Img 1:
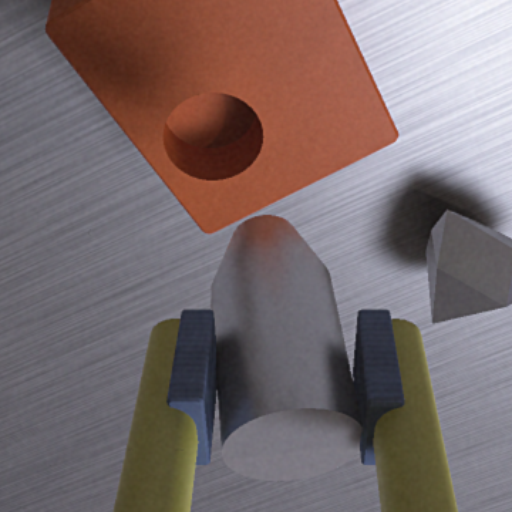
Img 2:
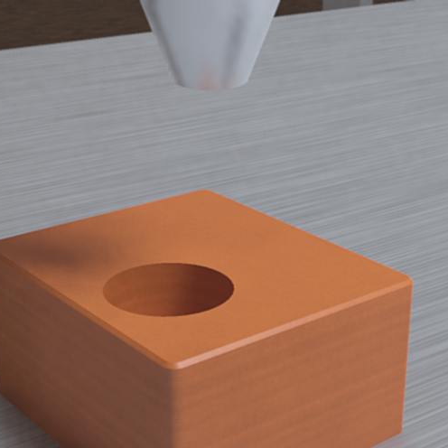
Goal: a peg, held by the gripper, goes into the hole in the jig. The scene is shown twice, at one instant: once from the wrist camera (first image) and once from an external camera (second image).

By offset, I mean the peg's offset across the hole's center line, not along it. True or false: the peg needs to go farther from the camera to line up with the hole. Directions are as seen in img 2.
False

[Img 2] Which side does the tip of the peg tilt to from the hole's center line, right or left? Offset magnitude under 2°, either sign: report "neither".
neither

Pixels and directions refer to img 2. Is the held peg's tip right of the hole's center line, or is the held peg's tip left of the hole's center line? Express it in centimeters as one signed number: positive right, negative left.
0.86

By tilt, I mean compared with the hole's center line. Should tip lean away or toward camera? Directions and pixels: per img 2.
toward

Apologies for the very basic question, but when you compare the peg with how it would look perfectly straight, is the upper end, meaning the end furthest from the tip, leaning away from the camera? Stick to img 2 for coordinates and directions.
No
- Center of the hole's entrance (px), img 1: (213, 138)
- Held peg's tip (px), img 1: (264, 238)
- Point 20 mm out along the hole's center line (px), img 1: (218, 181)
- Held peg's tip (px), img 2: (209, 77)
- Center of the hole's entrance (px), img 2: (168, 288)
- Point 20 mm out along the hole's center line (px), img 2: (166, 194)
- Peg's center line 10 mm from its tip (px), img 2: (209, 25)
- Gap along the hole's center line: 4.30 cm
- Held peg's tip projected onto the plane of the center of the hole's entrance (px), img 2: (210, 285)
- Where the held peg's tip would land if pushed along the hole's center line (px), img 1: (246, 137)
